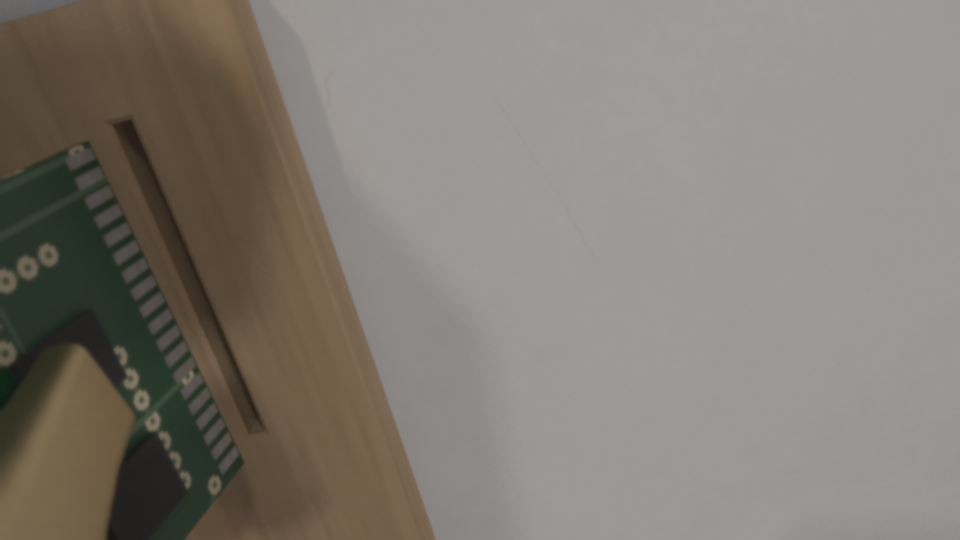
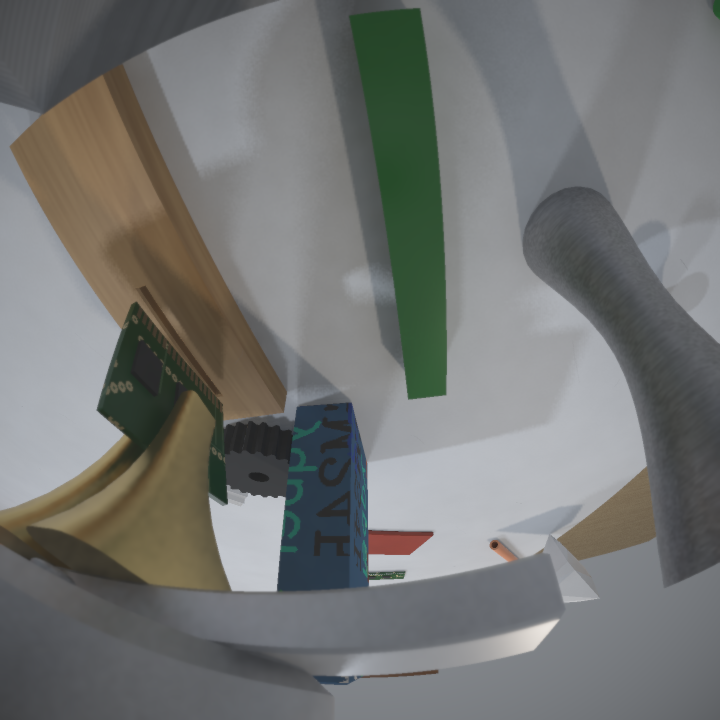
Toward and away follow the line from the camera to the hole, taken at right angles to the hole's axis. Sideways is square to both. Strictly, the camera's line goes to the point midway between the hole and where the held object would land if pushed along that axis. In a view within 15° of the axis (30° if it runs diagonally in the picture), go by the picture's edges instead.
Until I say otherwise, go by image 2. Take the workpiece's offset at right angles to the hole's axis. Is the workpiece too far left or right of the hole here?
right

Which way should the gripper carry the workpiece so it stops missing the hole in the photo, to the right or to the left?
It should carry it to the left.

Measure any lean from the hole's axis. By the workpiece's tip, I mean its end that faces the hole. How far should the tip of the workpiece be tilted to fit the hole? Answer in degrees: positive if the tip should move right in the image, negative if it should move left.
+11°

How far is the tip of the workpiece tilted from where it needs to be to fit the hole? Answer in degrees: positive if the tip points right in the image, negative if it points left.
-11°

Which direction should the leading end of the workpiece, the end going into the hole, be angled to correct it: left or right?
right

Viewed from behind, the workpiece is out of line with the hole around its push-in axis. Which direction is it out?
Counterclockwise

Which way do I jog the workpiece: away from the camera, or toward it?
away

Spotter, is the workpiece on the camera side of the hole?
Yes

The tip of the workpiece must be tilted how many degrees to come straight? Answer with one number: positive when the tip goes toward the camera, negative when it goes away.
+11°
